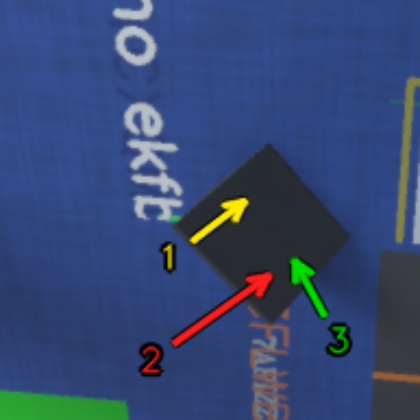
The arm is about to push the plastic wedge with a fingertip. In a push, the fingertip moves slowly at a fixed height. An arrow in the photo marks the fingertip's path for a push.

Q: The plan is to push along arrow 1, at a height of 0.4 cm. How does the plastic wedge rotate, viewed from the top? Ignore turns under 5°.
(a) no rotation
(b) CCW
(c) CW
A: c
